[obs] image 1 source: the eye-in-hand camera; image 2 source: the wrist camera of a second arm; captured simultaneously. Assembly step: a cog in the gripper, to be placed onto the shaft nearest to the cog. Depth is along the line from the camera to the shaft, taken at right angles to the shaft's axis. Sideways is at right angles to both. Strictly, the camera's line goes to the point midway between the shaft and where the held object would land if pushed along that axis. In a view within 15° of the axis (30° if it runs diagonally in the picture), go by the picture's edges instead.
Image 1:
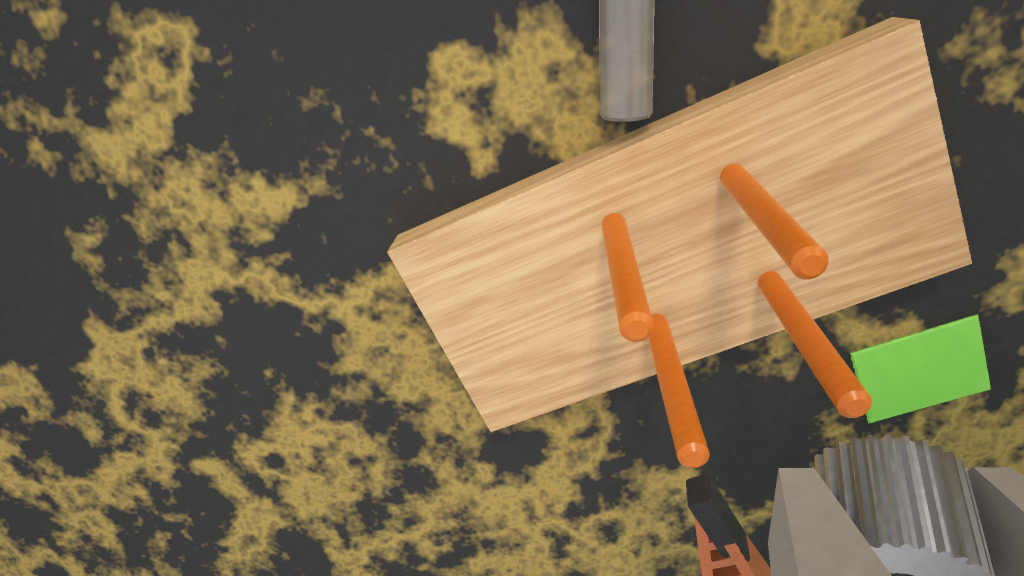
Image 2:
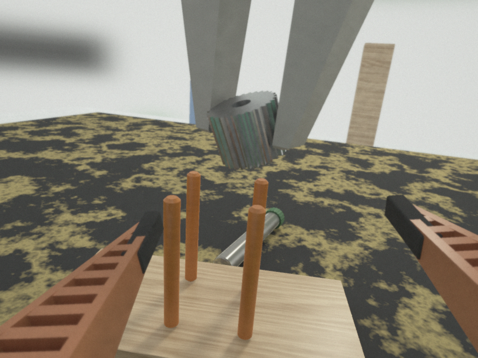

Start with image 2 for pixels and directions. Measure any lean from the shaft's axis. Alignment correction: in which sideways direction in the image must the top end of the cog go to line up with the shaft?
Right
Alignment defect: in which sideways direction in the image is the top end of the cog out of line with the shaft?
Left
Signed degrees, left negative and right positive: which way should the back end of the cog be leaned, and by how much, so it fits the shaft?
+18°
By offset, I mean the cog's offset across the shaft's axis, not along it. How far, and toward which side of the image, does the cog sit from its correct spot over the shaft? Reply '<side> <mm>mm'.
left 3mm
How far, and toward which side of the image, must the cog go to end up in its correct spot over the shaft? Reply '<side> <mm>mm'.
right 3mm
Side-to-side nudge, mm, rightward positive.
3 mm
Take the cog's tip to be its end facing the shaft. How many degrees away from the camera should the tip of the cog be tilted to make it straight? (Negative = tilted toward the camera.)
-12°
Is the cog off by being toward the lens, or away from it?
Away from the lens, 2 mm.
